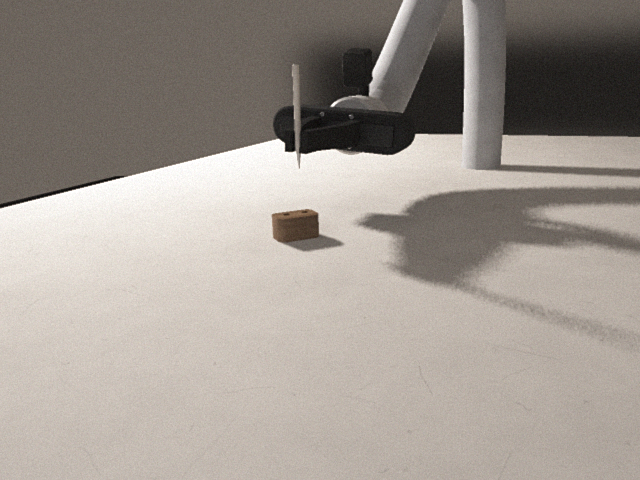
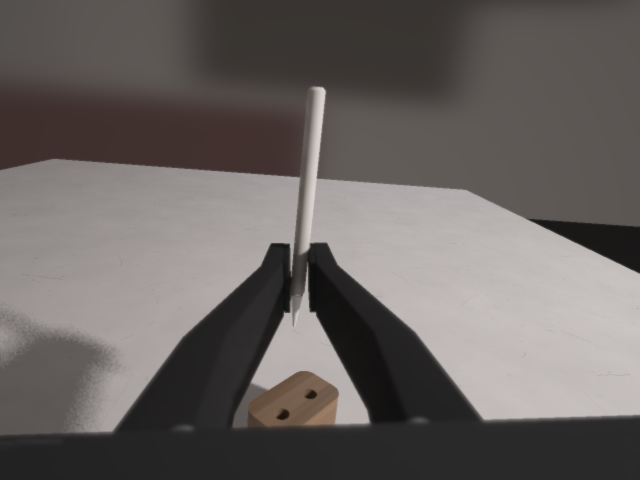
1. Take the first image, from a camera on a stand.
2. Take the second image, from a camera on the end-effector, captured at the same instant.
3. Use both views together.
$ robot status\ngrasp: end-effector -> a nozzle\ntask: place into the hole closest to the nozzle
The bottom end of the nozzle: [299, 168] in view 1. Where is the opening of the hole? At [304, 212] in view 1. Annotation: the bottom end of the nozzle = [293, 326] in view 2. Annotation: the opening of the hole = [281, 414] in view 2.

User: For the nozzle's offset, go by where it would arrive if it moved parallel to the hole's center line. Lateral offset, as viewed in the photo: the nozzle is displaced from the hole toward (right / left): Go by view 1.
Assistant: Left
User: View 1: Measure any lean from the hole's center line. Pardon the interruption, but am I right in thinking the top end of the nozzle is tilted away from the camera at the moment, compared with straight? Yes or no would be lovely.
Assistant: Yes
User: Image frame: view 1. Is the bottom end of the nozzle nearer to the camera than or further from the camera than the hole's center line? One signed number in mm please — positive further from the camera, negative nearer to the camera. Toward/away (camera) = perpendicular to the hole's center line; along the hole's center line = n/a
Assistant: -2.5
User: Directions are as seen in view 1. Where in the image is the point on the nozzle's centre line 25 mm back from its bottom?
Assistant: [298, 142]
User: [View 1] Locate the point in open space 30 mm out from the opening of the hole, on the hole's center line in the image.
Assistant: [303, 181]
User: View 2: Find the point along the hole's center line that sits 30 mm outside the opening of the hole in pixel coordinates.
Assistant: [285, 357]
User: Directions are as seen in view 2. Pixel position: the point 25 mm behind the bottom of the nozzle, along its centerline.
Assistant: [299, 273]
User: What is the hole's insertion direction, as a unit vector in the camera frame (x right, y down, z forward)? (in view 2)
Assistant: [-0.08, 0.94, 0.33]
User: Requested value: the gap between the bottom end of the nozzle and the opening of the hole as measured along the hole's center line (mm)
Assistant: 43.1
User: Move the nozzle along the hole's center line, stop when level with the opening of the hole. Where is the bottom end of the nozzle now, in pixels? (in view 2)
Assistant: [287, 408]
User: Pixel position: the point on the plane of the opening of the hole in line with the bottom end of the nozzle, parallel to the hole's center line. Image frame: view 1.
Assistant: [300, 212]
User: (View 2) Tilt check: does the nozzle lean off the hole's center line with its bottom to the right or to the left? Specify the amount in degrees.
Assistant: 1 degree left
